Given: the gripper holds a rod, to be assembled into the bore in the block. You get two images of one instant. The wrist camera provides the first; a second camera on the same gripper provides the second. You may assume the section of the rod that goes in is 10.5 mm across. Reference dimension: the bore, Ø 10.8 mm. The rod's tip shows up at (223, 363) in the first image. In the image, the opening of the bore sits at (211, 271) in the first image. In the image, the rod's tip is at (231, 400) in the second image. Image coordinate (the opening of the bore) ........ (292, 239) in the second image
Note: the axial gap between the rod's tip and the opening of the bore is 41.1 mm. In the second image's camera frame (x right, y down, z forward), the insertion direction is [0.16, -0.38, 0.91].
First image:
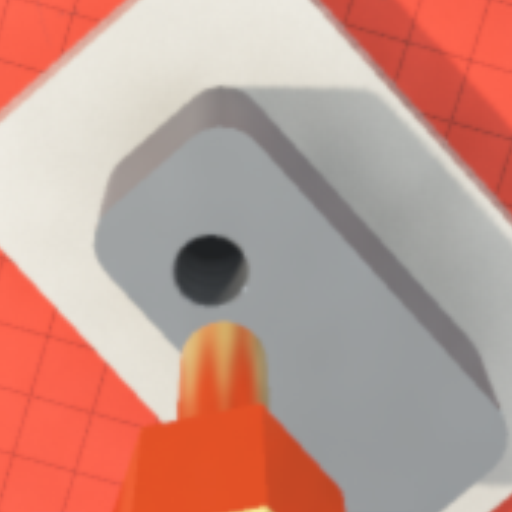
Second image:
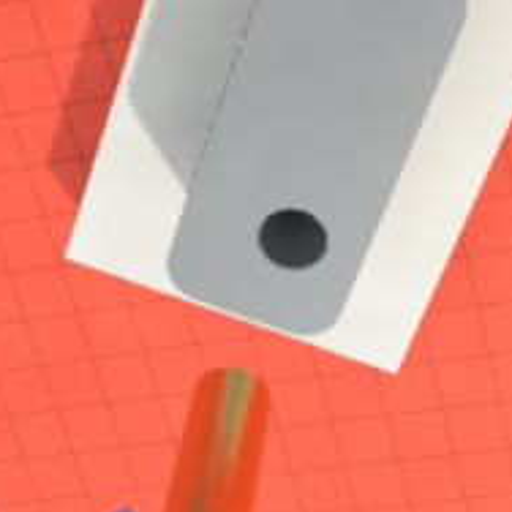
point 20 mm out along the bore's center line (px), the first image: (209, 325)
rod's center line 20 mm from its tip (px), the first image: (223, 441)
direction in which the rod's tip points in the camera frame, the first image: [0.00, -0.10, 0.99]
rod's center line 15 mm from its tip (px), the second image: (216, 475)
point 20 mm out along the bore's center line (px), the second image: (279, 310)
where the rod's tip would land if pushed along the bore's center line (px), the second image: (265, 239)
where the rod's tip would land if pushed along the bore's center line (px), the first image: (224, 246)

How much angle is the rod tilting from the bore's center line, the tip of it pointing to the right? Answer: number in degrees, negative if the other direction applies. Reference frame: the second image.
0

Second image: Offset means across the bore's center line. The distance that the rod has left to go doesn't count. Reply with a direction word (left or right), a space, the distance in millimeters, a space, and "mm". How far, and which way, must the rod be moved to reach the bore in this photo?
right 4.2 mm

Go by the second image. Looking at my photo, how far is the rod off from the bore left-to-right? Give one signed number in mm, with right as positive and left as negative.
-4.2 mm
